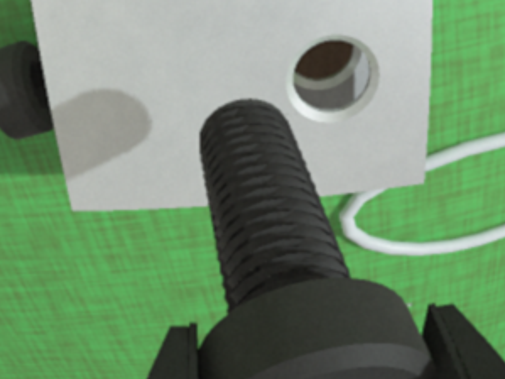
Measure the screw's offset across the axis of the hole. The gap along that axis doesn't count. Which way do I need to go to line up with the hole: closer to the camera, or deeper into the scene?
Deeper into the scene.
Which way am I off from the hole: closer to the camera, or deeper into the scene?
Closer to the camera.
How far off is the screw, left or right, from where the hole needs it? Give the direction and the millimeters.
24 mm left
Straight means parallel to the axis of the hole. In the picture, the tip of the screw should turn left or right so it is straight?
right
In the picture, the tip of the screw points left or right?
left
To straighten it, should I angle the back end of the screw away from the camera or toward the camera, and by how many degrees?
Toward the camera, 7.3 degrees
